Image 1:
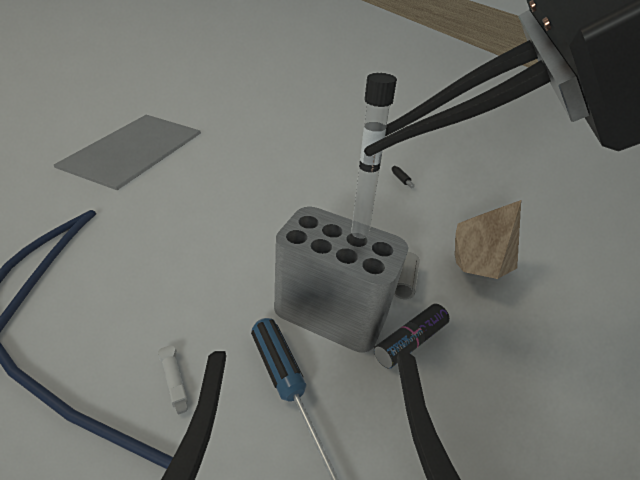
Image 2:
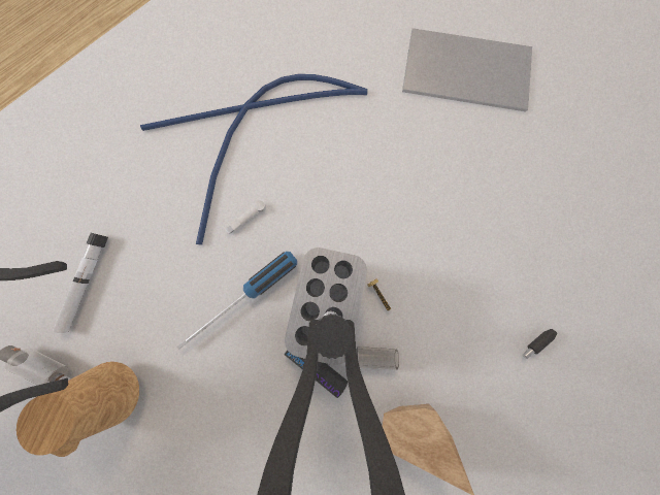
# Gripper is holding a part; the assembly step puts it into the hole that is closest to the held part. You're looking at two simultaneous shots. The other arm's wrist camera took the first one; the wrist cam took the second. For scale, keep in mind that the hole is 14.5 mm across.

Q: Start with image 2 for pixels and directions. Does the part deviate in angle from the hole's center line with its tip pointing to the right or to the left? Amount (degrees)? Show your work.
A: Tip at [330, 319]
50 mm back along its center line: [331, 324]
If it were straight, that would be at [331, 329]
The difference has a component of 0.3 px to the right
At about 1.82 px/mm, that's 0.3 / 1.82 = 0.2 mm
Its tail end leans asin(0.2 / 50) = 0° that way
Answer: 0°

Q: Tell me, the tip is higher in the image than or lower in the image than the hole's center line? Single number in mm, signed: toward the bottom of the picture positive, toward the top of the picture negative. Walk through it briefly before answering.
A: Tip at [330, 319], hole at [333, 316]
Gap along the axis ≈ 8.0 mm
Pushed straight in, it lands at [330, 318]
Its miss has a component of 1.7 px toward the bottom of the picture
Scale that way ≈ 1.35 px/mm
Offset = 1.7 / 1.35 = 1.3 mm
Answer: 1.3

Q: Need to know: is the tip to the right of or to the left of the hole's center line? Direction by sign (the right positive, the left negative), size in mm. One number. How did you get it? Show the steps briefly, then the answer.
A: Tip at [330, 319], hole at [333, 316]
Gap along the axis ≈ 8.0 mm
Pushed straight in, it lands at [330, 318]
Its miss has a component of 2.8 px to the left
Scale that way ≈ 1.31 px/mm
Offset = 2.8 / 1.31 = 2.1 mm
Answer: -2.1

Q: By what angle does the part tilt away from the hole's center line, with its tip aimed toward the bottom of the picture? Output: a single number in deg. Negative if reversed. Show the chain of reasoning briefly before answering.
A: Tip at [330, 319]
50 mm back along its center line: [331, 324]
If it were straight, that would be at [331, 329]
The difference has a component of 4.6 px toward the top of the picture
At about 1.89 px/mm, that's 4.6 / 1.89 = 2.4 mm
Its tail end leans asin(2.4 / 50) = 3° that way, so its tip points toward the bottom of the picture
Answer: 3
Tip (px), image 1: [360, 233]
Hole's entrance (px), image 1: [357, 239]
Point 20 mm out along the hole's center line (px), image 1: [361, 216]
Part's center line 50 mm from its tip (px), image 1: [369, 167]
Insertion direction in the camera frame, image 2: [0.00, 0.16, 0.99]
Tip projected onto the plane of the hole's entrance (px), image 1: [358, 242]

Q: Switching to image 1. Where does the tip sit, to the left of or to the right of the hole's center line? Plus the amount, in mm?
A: Right, 1.2 mm

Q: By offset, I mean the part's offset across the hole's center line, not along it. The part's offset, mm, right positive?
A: 1.2 mm
